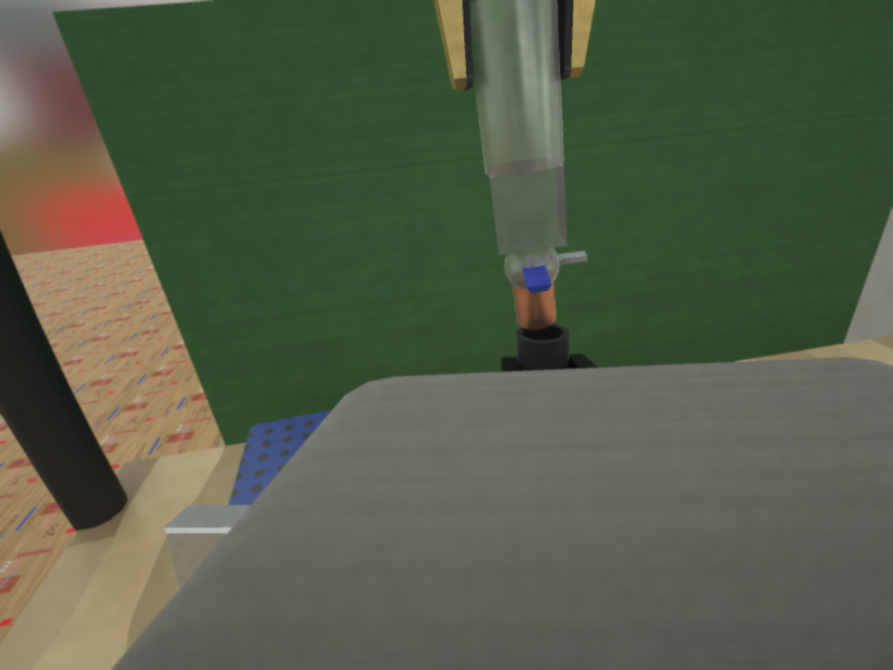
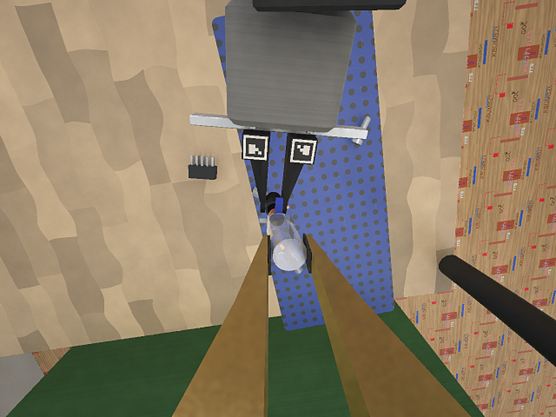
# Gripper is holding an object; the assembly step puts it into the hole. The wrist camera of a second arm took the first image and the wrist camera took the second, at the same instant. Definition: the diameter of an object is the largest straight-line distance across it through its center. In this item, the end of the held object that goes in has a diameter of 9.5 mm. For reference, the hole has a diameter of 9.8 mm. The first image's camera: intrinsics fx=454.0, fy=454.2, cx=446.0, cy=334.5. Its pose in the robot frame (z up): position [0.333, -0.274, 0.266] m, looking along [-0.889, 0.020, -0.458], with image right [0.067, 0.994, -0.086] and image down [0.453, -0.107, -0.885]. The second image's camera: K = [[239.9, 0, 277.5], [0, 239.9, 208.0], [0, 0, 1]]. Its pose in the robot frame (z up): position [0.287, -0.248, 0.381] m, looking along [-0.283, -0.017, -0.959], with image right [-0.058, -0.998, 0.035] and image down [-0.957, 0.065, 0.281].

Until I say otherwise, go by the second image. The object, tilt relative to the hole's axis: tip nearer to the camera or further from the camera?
Further
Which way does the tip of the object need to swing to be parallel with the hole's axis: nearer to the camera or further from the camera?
Nearer
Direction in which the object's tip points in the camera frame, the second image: [-0.11, -0.25, 0.96]
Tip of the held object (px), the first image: [536, 320]
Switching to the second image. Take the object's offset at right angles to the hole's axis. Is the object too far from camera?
Yes
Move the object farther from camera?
No
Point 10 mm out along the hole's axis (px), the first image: [541, 292]
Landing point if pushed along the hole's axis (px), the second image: [275, 213]
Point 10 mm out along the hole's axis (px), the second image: [274, 215]
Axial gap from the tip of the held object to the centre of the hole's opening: 1.9 mm
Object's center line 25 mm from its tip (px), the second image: [279, 225]
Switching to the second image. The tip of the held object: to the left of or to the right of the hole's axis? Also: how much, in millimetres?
0.7 mm right
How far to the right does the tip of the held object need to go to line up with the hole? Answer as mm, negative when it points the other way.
-0.7
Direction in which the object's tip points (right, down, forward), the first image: [0.16, 0.86, 0.48]
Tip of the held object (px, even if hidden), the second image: [275, 214]
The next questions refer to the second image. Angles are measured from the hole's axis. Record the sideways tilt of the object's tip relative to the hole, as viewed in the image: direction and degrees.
Left, 4.9°
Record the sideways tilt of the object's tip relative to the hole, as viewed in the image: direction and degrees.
Left, 4.9°
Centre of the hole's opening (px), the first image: [542, 332]
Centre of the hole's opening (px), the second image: [273, 209]
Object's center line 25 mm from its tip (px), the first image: [528, 220]
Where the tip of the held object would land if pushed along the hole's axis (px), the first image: [536, 328]
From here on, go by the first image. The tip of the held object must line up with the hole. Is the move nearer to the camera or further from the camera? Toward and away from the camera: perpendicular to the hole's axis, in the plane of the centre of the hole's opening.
Nearer
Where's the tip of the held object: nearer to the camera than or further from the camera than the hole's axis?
Further
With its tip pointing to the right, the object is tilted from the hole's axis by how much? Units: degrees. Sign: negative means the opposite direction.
3.2
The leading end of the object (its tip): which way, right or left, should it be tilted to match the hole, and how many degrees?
Left, 3.2°
